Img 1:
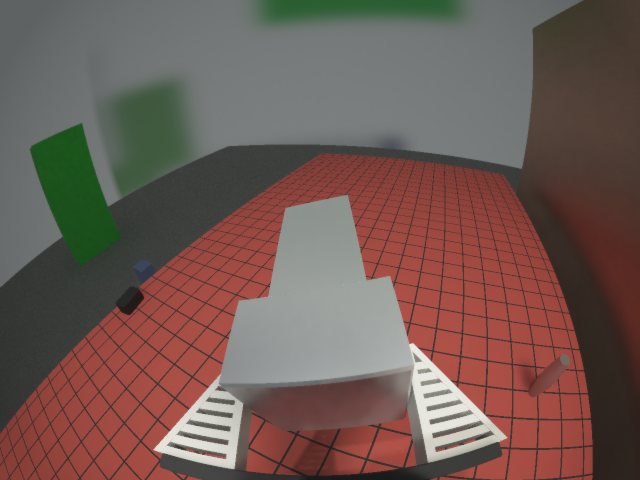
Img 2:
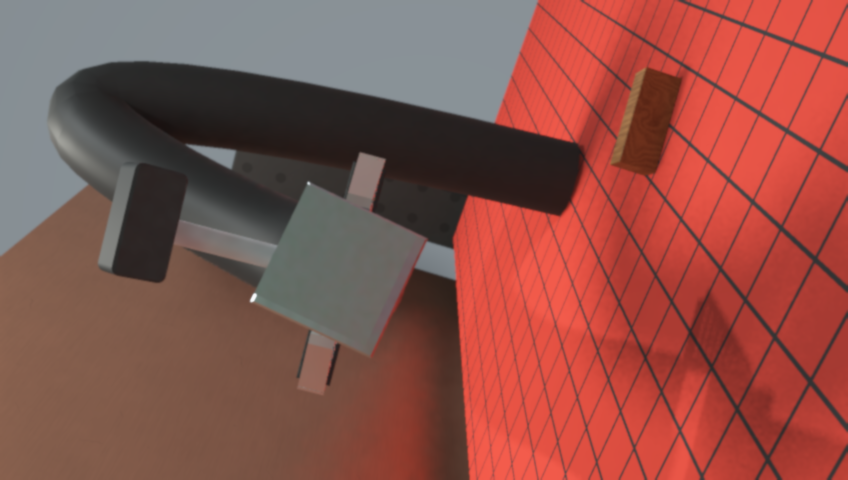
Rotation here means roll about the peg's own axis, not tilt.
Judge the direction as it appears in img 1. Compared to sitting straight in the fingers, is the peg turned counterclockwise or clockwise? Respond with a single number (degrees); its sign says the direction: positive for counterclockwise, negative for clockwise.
+11

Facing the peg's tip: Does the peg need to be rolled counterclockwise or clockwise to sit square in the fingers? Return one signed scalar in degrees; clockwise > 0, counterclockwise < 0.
-11
